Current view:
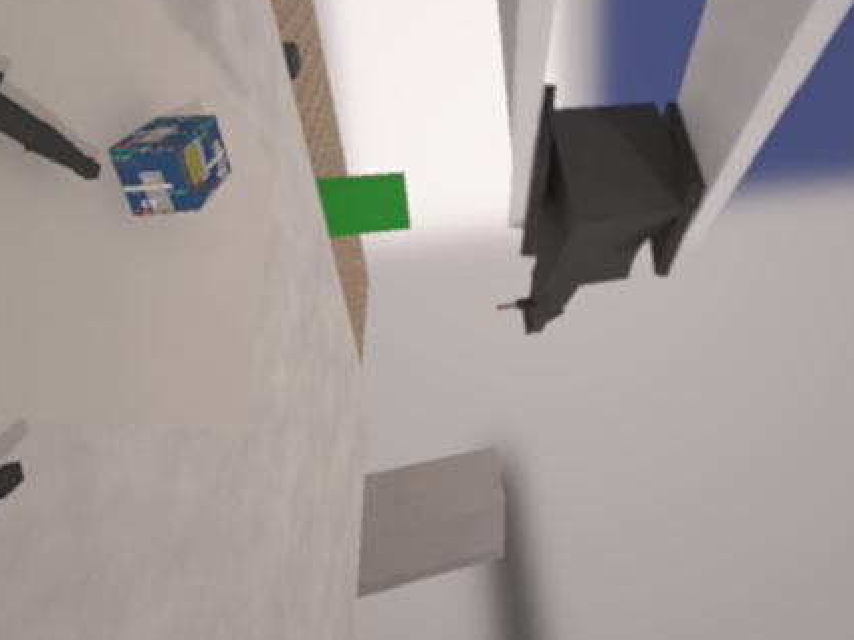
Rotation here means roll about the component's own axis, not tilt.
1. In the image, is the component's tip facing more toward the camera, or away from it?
Away

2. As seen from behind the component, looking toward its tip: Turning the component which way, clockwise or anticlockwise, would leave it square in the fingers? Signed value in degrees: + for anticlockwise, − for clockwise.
-18

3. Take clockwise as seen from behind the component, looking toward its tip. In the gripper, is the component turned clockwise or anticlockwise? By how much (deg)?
Anticlockwise, 18°

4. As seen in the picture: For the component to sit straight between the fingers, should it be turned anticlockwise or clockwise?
Clockwise
